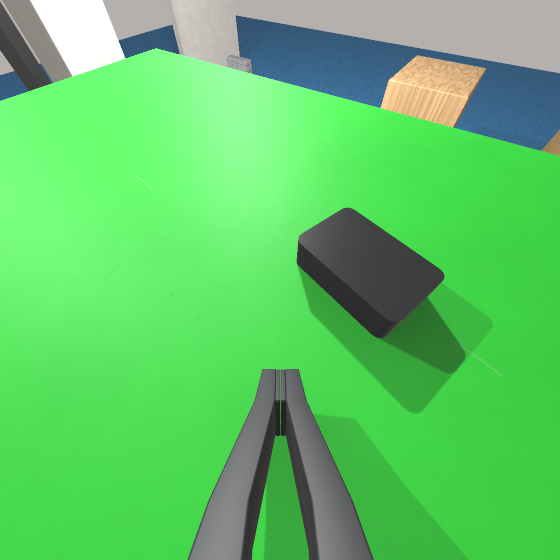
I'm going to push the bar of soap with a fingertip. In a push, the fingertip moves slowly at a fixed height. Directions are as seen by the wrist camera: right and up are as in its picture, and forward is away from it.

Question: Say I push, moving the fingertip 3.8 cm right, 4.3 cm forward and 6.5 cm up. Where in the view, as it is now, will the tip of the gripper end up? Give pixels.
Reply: (336, 263)

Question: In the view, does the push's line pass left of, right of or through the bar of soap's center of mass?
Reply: Left of it

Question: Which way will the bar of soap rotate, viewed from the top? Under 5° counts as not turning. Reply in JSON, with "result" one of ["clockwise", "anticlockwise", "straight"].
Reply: {"result": "clockwise"}
